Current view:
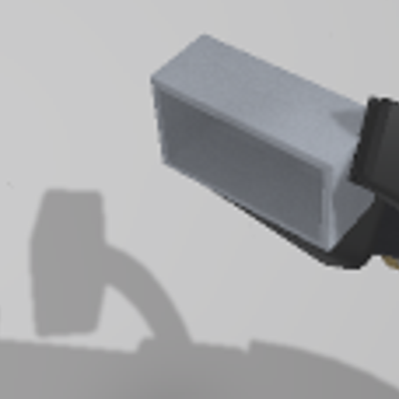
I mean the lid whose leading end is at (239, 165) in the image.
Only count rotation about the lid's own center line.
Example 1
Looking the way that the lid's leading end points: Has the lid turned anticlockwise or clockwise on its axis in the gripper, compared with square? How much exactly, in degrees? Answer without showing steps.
anticlockwise, 24°
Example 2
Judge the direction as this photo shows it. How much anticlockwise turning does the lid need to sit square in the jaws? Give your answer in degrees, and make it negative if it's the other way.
24
